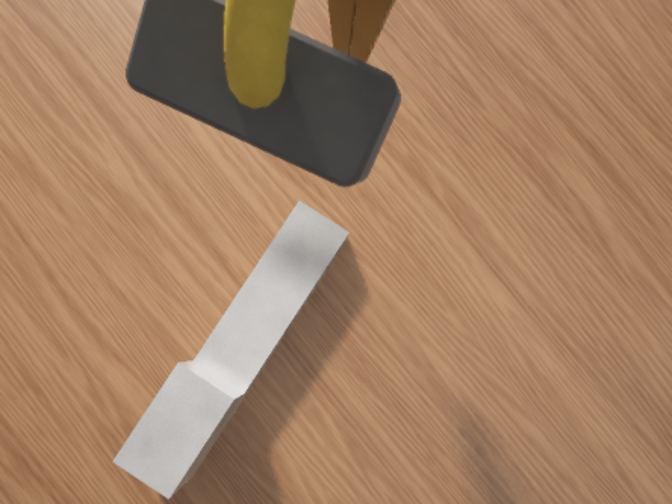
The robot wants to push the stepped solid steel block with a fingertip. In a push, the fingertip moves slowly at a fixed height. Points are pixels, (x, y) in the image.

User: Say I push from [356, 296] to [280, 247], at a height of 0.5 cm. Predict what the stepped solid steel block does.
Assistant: It slides, and turns counterclockwise by about 20° (seen from above).
